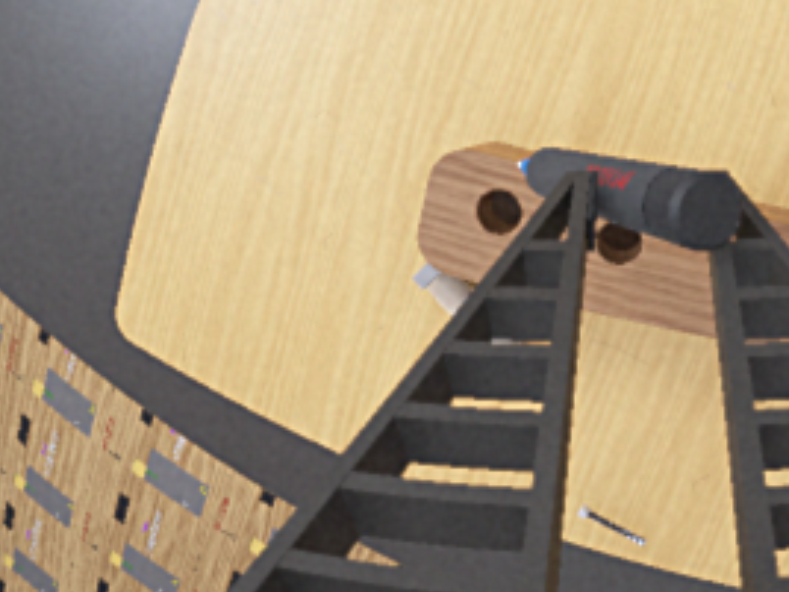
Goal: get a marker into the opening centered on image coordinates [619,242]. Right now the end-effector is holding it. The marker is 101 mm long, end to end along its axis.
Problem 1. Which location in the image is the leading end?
(520, 164)
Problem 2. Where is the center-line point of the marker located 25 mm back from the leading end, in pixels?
(549, 172)
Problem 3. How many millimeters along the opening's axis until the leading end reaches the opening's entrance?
Can't tell exactly when looking along the axis: about 11 to 34 mm. A side view would settle it.
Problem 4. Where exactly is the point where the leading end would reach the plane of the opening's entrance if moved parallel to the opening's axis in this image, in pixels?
(529, 159)
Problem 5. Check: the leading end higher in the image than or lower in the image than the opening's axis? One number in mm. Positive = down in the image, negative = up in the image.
-22.9
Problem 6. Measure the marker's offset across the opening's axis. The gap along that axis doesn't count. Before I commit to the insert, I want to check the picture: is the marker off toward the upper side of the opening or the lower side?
It's off toward the upper side in the picture.
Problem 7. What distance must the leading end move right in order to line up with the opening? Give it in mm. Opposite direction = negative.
24.8
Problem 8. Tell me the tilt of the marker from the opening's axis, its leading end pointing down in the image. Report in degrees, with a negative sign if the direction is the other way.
1
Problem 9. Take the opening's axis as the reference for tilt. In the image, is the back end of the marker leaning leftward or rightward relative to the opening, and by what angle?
Rightward, 24°
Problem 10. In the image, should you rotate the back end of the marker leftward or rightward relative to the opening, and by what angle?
Leftward, 24°
